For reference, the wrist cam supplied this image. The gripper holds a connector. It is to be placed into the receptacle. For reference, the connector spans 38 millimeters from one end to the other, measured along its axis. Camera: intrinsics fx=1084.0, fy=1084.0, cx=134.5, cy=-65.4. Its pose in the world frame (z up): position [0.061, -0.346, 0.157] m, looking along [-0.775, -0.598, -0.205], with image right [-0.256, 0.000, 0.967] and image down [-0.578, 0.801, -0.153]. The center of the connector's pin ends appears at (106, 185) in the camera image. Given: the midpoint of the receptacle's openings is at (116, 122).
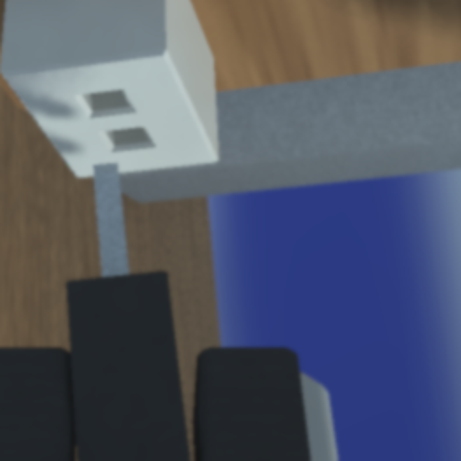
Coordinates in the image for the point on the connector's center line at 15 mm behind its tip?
(120, 337)

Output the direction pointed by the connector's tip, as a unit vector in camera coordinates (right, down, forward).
[-0.10, -0.81, 0.58]

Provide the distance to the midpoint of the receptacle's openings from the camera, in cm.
11.0 cm

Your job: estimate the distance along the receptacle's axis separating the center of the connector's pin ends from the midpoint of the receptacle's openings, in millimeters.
5

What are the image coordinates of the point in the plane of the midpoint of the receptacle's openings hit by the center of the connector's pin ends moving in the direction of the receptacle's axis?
(107, 143)

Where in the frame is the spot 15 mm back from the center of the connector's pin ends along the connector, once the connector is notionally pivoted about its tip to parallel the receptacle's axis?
(103, 337)

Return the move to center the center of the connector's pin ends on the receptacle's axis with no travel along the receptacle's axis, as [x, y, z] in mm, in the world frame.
[4.3, 0.0, 2.3]

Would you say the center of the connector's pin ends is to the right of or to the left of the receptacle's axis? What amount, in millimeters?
1 mm left

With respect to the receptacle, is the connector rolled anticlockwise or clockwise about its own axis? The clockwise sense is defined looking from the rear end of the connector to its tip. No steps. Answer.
clockwise

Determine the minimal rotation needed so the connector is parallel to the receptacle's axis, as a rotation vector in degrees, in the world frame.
[-6, 0, -2]

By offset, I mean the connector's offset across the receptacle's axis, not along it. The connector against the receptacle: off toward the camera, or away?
away

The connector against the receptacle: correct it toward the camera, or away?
toward the camera

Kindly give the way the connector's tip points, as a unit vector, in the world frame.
[0.04, -0.99, -0.10]

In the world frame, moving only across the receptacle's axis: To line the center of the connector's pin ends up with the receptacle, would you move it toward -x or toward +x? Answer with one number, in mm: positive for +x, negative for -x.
4

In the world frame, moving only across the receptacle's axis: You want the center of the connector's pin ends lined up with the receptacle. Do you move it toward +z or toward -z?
+z
